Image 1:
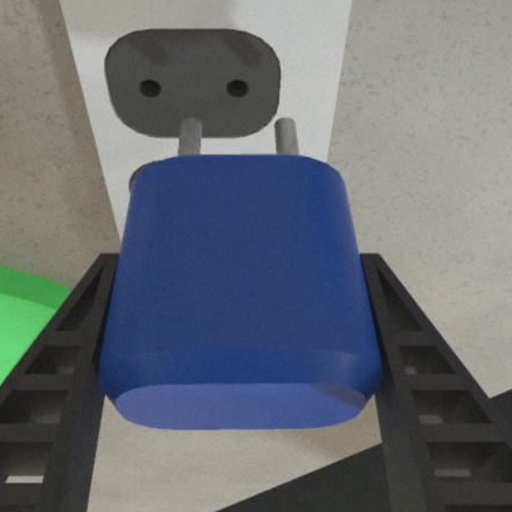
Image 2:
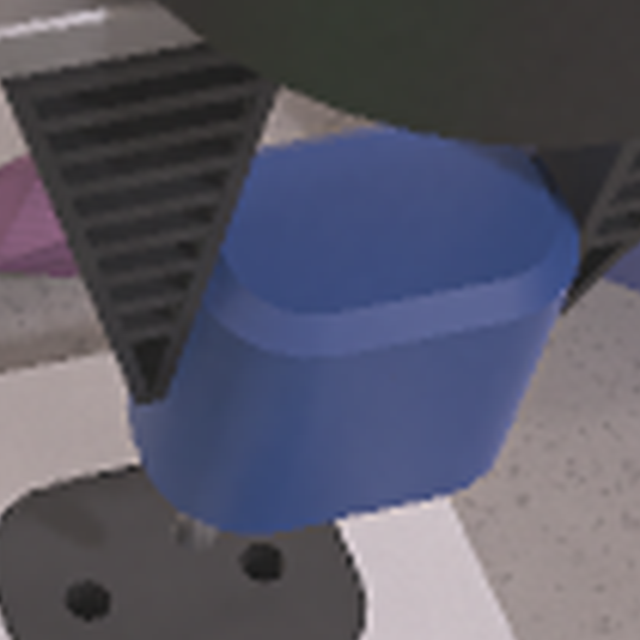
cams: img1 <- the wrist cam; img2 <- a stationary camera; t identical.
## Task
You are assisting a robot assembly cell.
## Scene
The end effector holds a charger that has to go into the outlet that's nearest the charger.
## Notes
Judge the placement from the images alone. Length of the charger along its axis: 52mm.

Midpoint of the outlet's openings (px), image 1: (193, 88)
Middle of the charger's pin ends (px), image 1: (238, 123)
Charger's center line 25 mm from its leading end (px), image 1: (239, 229)
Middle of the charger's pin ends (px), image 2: (282, 517)
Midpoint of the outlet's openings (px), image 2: (176, 581)
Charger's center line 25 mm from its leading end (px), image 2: (329, 379)
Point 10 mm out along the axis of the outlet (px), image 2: (188, 525)
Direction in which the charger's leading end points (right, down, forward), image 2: [-0.11, 0.55, 0.83]
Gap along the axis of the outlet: 10 mm
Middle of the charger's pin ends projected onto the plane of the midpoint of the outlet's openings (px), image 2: (268, 572)
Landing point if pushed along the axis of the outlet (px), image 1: (238, 93)
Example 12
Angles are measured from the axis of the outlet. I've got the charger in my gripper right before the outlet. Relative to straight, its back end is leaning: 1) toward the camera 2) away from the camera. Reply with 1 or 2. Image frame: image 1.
2
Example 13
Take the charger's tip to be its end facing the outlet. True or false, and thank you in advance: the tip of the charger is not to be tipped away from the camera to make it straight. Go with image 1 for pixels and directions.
False
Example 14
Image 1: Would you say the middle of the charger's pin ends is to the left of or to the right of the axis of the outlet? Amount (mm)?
10 mm right
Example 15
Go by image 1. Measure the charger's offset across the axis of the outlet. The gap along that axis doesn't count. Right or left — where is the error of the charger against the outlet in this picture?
Right
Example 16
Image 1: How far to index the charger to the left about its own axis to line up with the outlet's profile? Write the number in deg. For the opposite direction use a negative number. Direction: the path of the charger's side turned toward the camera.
0
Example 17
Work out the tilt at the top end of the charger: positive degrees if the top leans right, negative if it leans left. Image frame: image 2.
+2°
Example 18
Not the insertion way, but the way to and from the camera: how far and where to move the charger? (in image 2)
4 mm closer to the camera
